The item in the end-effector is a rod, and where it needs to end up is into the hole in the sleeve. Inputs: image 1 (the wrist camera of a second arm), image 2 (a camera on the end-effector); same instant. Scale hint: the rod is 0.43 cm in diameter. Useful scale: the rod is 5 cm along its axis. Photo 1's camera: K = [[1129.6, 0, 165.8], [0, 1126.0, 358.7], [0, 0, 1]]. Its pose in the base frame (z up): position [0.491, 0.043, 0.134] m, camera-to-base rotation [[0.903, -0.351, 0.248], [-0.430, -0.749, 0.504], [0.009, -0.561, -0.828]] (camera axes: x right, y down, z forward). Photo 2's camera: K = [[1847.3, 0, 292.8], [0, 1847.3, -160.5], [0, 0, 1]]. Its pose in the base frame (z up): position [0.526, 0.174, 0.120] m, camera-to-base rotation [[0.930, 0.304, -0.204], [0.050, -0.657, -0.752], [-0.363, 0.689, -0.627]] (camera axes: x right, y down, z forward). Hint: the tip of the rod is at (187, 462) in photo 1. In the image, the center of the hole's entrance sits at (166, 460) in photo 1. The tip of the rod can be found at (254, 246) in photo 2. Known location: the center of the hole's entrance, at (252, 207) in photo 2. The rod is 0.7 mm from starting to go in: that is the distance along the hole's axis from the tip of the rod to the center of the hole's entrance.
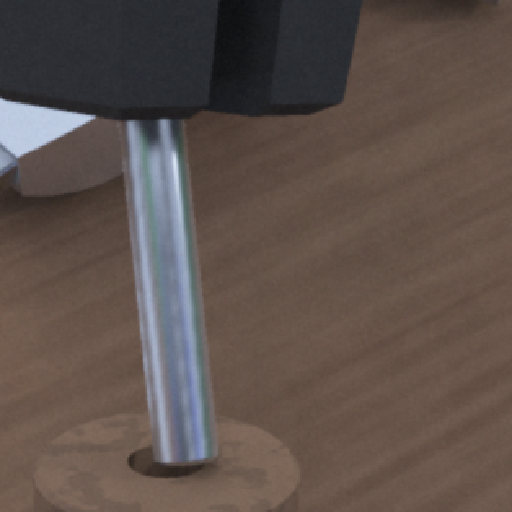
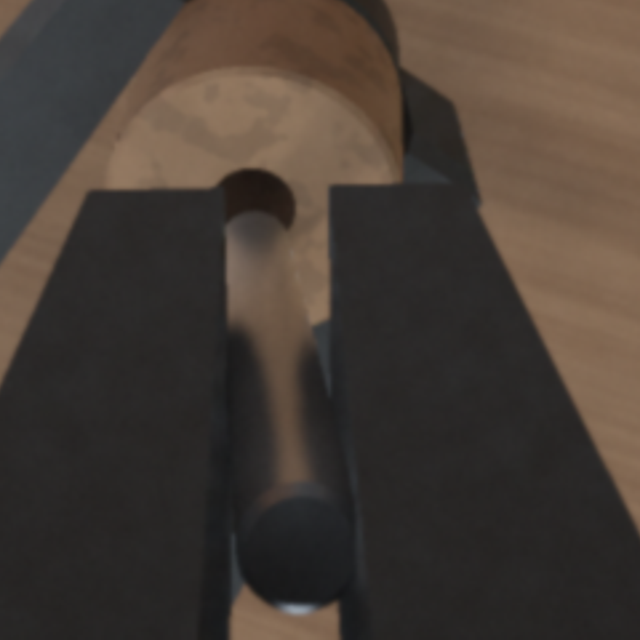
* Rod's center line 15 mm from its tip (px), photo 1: (163, 234)
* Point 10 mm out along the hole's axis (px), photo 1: (166, 320)
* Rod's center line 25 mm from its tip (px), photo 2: (270, 352)
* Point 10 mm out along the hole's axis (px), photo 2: (240, 295)
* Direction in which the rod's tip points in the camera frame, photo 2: [-0.05, 0.02, 1.00]
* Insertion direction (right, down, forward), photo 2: [0.05, -0.29, 0.95]
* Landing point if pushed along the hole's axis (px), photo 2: (254, 239)
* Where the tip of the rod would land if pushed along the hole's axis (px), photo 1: (186, 472)
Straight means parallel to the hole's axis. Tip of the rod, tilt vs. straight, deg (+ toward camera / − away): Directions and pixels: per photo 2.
-19°
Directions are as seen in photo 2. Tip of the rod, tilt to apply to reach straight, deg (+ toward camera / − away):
19°
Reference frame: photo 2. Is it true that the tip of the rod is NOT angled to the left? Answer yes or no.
no
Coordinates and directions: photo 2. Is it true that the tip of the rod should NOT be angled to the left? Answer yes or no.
yes
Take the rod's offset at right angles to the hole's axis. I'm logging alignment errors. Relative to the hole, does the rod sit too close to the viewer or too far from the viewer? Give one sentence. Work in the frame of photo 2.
It sits too far from the viewer.
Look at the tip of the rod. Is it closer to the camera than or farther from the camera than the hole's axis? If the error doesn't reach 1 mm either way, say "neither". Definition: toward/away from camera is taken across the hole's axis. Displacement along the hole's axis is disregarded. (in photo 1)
Closer
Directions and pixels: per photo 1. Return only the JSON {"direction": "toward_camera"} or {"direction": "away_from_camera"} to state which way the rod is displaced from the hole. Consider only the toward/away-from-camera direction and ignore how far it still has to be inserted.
{"direction": "toward_camera"}
